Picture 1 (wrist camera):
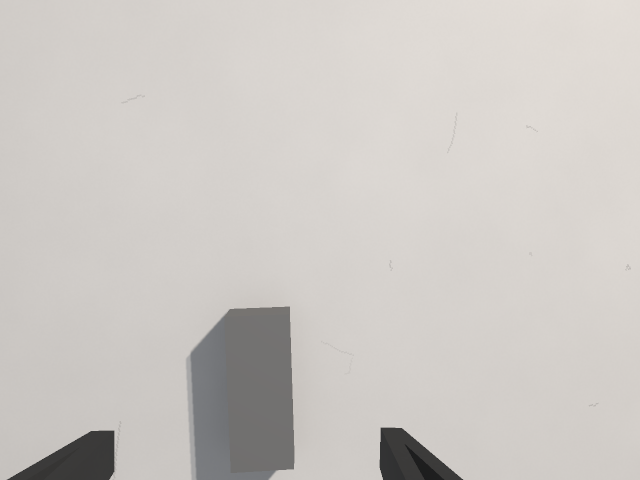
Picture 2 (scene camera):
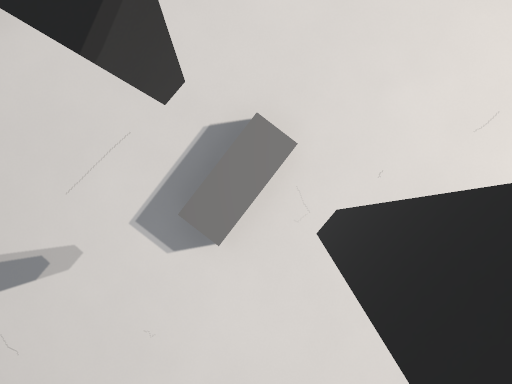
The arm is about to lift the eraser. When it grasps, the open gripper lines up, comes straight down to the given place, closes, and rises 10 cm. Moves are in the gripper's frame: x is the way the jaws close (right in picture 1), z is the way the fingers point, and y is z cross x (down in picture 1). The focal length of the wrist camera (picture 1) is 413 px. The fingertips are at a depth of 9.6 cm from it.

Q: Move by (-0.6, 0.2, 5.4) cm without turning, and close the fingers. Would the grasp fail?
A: No.
